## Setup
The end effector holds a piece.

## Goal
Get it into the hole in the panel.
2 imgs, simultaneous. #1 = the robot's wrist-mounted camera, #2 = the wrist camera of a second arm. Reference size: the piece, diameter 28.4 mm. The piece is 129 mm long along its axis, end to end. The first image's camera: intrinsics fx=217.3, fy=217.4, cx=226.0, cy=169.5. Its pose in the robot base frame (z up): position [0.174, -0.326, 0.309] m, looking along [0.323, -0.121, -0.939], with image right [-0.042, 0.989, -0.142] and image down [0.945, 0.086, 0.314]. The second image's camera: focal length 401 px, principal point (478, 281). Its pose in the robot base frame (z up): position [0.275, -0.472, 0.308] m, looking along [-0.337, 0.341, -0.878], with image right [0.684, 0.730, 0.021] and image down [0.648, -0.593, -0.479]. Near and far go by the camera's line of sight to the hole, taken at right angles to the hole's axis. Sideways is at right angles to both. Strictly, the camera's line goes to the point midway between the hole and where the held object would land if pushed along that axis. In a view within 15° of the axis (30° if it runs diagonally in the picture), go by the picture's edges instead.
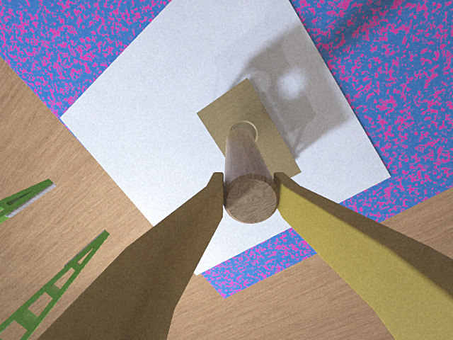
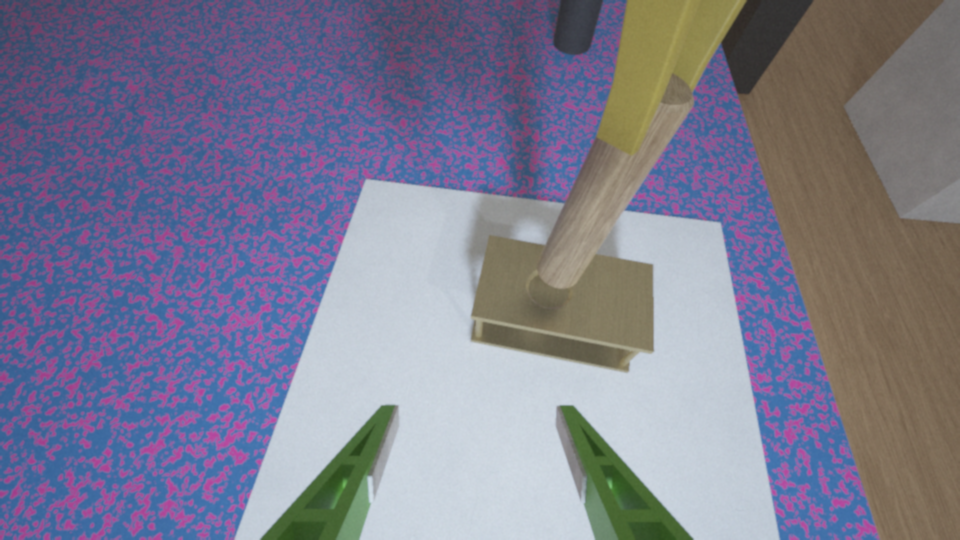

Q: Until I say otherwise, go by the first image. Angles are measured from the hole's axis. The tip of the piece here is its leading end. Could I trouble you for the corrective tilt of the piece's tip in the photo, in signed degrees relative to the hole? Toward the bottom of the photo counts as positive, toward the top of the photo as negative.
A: +2°
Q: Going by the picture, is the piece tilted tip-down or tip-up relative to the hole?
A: tip-up
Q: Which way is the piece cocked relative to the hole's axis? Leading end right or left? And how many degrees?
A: left, 7°
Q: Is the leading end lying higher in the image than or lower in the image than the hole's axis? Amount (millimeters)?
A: lower, 1.5 mm
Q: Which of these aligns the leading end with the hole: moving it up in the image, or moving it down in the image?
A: up
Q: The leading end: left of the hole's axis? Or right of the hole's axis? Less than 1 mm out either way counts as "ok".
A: left
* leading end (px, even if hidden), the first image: (239, 140)
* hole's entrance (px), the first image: (243, 135)
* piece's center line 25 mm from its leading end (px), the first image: (241, 147)
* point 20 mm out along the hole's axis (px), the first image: (242, 138)
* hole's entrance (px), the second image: (549, 287)
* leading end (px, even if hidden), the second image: (557, 271)
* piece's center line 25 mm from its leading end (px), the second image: (569, 248)
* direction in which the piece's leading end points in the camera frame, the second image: [-0.14, 0.53, 0.84]
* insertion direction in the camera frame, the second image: [-0.02, 0.48, 0.88]
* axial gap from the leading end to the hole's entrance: 27.2 mm
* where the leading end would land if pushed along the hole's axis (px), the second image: (549, 290)
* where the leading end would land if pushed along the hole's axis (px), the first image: (241, 136)
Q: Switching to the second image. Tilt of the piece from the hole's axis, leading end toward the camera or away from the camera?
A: toward
